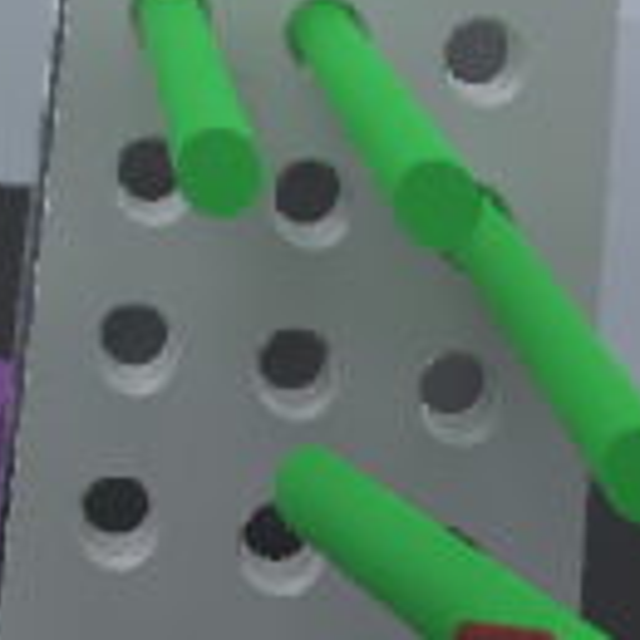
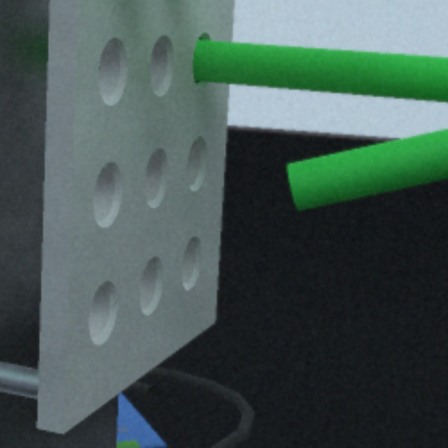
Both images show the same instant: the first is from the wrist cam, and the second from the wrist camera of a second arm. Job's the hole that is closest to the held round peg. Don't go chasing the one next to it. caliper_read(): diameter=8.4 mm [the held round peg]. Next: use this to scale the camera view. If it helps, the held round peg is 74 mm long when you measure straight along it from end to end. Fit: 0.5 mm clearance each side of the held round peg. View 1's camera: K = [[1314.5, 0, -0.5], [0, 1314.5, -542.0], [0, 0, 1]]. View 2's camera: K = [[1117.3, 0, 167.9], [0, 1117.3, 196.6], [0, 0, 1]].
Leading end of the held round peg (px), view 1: (309, 490)
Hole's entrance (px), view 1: (296, 373)
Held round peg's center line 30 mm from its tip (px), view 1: (459, 601)
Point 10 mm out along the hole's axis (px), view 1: (311, 419)
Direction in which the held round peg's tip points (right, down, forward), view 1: [-0.23, 0.37, 0.90]
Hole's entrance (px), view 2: (156, 177)
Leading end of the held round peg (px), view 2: (292, 187)
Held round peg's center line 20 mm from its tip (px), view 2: (406, 162)
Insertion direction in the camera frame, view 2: [-0.92, -0.12, 0.37]
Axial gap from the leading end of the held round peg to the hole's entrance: 27.6 mm
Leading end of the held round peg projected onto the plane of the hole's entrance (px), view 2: (149, 170)
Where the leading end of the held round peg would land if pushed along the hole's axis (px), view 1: (268, 352)

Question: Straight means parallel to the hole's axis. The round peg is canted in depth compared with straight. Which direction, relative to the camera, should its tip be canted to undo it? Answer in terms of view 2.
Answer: Away from the camera

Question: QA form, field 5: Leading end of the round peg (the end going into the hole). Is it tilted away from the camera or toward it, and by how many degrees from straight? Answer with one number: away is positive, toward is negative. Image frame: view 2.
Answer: -11°

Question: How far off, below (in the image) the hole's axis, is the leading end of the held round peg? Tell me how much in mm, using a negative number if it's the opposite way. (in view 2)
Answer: -1.2

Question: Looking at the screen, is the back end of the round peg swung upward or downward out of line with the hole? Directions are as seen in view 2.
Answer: upward

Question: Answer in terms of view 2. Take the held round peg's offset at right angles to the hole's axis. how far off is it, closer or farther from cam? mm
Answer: closer, 4.1 mm

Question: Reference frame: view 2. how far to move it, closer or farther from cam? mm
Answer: farther, 4.1 mm

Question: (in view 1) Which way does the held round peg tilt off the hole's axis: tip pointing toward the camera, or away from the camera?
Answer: Away

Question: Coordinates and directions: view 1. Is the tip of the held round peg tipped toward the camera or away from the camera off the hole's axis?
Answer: Away
